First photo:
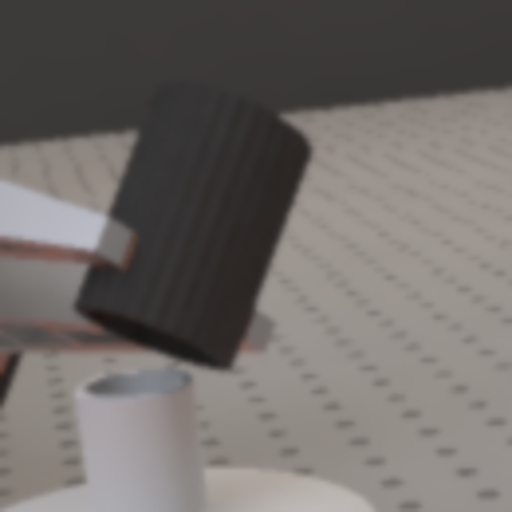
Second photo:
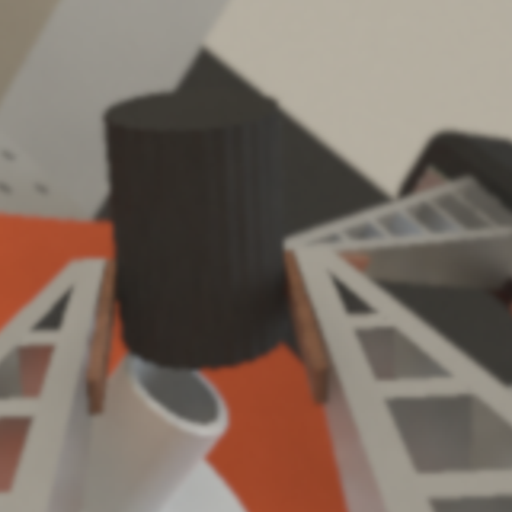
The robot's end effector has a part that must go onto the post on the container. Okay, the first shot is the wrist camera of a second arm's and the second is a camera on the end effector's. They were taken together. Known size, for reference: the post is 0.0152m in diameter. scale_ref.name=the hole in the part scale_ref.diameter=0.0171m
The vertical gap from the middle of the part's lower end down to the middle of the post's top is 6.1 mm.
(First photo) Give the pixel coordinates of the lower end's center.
(152, 338)
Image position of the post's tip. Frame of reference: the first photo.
(133, 383)
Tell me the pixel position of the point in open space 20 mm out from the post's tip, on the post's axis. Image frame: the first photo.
(112, 223)
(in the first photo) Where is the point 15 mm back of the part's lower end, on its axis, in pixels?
(195, 225)
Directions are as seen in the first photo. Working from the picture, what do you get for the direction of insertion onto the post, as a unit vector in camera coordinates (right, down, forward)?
[0.09, 0.92, 0.38]
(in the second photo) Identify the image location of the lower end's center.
(203, 331)
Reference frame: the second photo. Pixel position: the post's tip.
(176, 388)
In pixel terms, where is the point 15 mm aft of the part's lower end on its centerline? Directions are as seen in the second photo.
(197, 219)
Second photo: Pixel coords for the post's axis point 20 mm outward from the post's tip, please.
(265, 262)
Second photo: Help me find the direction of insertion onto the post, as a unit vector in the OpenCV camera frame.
[-0.52, 0.80, 0.30]
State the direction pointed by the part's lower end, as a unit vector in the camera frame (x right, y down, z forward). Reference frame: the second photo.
[0.06, 0.96, 0.28]
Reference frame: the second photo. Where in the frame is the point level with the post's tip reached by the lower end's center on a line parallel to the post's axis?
(178, 368)
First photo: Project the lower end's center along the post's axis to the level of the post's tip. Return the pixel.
(158, 387)
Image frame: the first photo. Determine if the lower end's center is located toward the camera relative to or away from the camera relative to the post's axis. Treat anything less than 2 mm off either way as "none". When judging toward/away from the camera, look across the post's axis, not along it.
Toward
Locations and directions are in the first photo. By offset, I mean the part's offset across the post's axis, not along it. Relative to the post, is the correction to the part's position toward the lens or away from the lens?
Away from the lens
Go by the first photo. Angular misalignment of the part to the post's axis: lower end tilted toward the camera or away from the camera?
Toward
